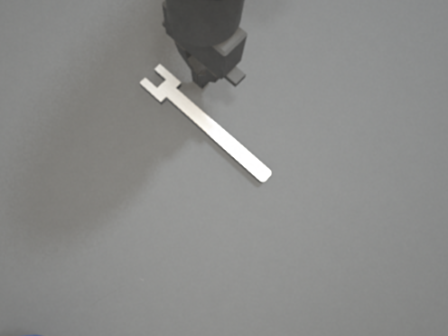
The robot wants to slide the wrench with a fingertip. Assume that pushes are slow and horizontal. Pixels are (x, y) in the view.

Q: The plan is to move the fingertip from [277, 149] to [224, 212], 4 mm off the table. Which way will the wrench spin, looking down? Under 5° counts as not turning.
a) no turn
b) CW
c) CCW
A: b
